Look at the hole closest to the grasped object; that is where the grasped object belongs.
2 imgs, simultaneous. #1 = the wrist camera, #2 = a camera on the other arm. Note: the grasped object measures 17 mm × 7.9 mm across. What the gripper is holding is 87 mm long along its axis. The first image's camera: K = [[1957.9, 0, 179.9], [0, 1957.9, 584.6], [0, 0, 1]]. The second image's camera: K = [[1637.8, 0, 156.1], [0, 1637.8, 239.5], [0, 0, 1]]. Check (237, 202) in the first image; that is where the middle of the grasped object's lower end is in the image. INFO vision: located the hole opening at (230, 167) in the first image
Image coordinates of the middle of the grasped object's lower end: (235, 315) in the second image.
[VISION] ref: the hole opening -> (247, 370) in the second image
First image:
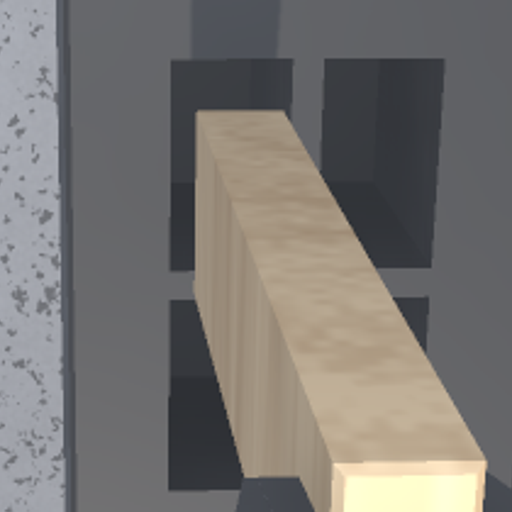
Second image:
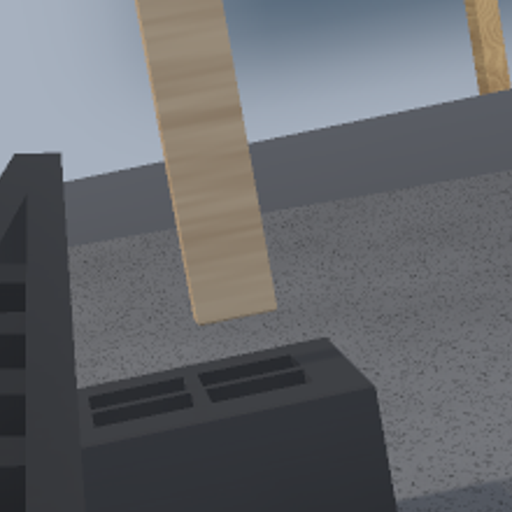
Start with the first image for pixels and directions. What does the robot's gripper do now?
It's lined up and straight, so slide it straight in.
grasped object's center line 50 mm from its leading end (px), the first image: (308, 382)
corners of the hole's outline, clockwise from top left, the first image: (171, 59), (293, 58), (286, 269), (169, 271)
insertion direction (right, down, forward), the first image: [-0.08, -0.43, 0.90]
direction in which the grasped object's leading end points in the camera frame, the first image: [-0.07, -0.43, 0.90]
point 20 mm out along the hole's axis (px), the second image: (230, 278)
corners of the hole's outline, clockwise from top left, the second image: (196, 374), (291, 354), (300, 366), (203, 386)
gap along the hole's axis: 12 mm
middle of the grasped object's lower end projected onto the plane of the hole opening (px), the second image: (245, 370)
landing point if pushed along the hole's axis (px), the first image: (224, 171)
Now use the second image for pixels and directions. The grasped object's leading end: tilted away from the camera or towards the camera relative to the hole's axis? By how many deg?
0°
